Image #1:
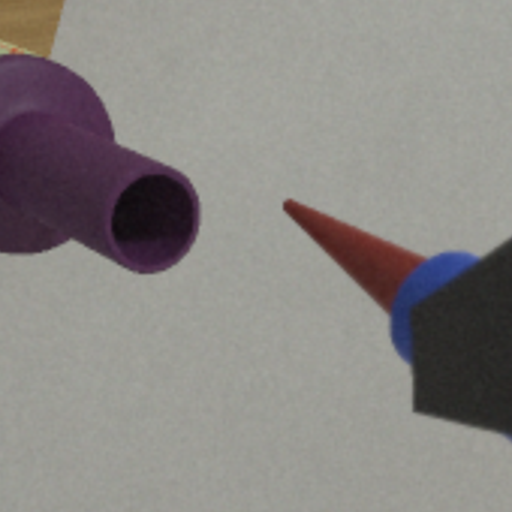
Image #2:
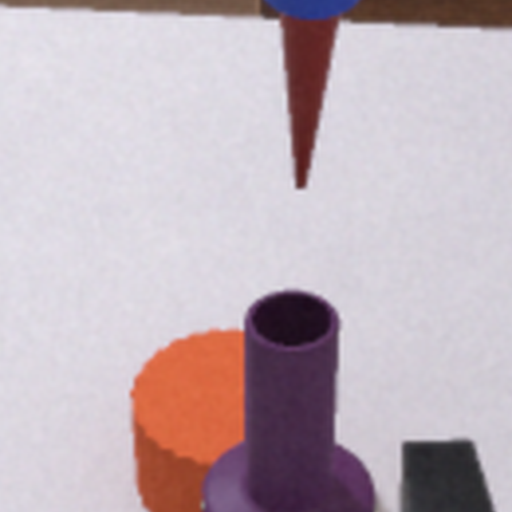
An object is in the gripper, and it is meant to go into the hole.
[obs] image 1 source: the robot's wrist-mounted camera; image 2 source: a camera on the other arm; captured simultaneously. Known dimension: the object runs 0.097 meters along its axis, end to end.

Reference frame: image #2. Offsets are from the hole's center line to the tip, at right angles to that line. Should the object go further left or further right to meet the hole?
left

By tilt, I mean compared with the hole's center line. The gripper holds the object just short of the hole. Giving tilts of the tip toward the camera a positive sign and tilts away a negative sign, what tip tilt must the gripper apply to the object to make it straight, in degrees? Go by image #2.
+7°

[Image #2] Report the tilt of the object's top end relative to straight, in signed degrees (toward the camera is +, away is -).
+7°

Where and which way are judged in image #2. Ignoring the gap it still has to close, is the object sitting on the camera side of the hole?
No
